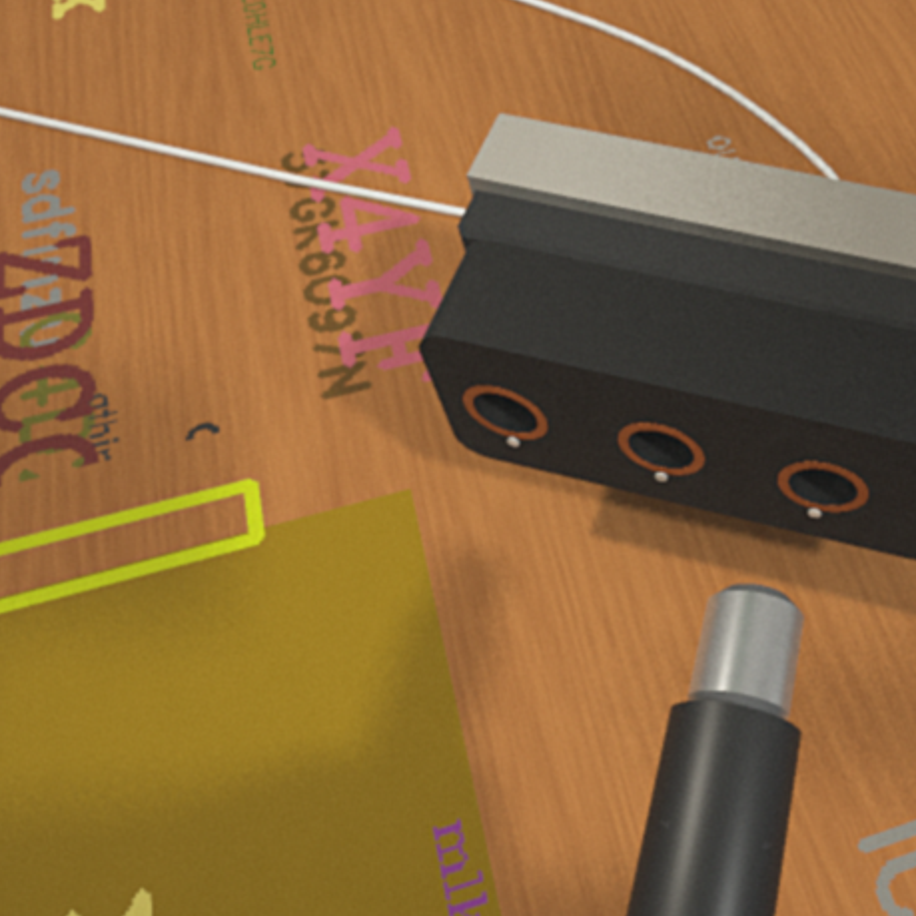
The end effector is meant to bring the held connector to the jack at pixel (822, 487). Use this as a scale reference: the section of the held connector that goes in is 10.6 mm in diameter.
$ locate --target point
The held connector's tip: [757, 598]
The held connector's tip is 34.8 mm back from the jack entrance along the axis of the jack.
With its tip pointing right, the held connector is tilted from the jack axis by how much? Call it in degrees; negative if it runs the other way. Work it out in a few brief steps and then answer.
Tip at [757, 598]
30 mm back along its center line: [705, 888]
If it were straight, that would be at [687, 883]
The difference has a component of 18.9 px right
At about 10.68 px/mm, that's 18.9 / 10.68 = 1.8 mm
Its tail end leans asin(1.8 / 30) = 3° that way, so its tip points left
=> -3
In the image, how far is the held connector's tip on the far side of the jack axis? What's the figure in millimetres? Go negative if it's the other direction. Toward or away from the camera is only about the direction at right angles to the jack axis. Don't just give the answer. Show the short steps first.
Tip at [757, 598], jack at [822, 487]
Gap along the axis ≈ 34.8 mm
Pushed straight in, it lands at [818, 350]
Its miss has a component of 131.4 px toward the camera
Scale that way ≈ 3.99 px/mm
Offset = 131.4 / 3.99 = 32.9 mm
=> -32.9
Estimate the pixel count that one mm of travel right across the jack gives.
6.3
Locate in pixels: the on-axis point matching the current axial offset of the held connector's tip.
[776, 694]
